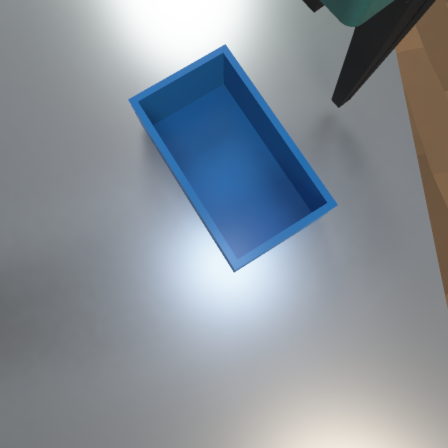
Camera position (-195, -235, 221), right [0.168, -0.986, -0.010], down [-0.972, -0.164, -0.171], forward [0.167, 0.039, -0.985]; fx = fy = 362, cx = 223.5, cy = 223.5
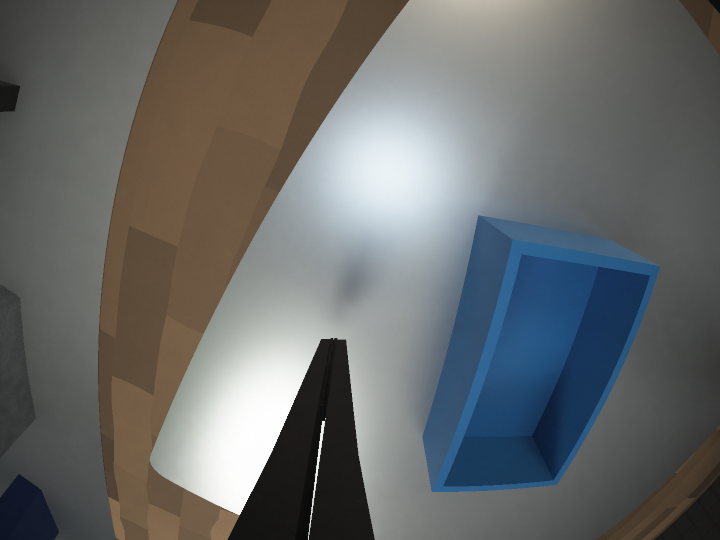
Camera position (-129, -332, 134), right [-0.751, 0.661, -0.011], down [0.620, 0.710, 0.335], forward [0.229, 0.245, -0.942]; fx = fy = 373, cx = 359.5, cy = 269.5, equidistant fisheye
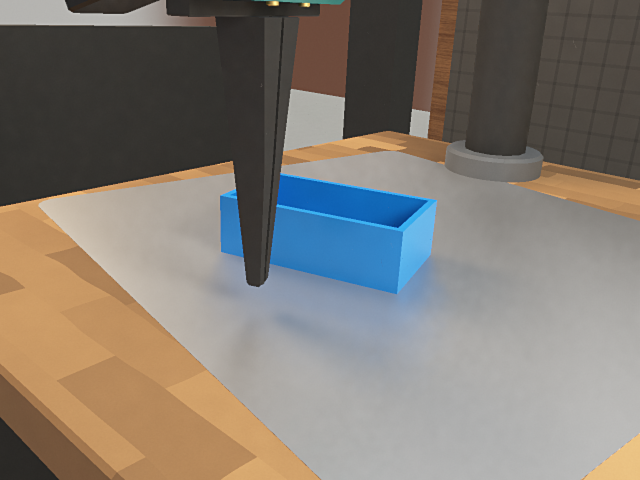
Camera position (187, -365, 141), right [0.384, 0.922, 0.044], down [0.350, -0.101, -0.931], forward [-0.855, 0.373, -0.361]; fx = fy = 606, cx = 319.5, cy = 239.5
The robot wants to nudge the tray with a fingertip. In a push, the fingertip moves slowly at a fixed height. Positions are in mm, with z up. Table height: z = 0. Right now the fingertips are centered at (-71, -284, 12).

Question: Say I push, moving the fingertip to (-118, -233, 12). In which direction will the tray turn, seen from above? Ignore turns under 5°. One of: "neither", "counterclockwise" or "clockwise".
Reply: neither

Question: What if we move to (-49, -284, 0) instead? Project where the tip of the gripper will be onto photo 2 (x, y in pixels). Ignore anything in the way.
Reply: (299, 358)
